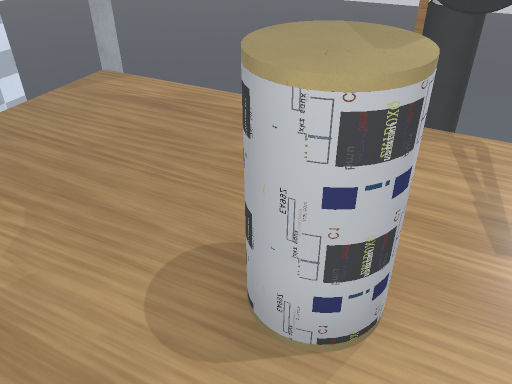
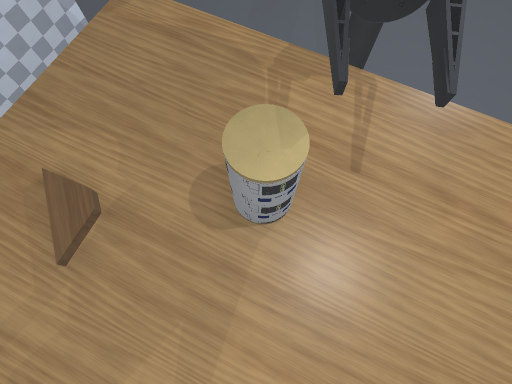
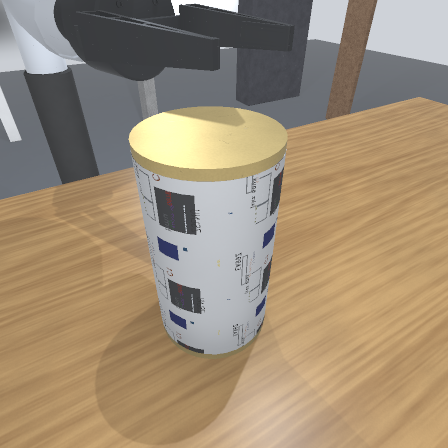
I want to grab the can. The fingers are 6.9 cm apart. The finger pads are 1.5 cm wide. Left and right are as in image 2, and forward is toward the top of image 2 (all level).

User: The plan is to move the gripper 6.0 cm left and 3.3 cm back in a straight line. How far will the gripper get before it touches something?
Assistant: All the way
